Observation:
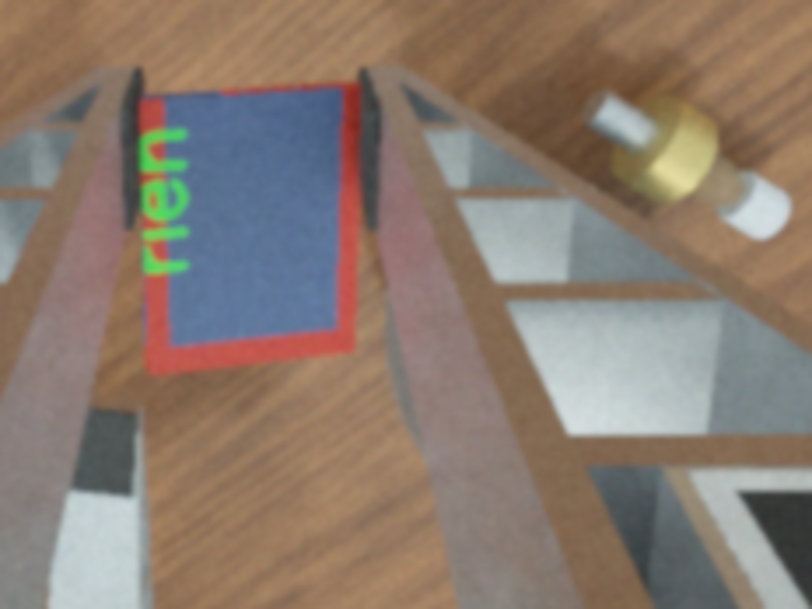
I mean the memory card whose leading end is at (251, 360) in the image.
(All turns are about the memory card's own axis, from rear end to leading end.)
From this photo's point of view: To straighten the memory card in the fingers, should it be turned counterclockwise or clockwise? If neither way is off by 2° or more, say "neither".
Clockwise
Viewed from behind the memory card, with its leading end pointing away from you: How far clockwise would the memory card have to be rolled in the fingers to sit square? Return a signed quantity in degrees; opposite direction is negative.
+13
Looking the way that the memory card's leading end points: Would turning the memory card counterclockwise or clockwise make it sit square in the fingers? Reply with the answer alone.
Clockwise
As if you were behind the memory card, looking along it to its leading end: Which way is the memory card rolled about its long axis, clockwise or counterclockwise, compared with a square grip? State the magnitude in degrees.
13° counterclockwise
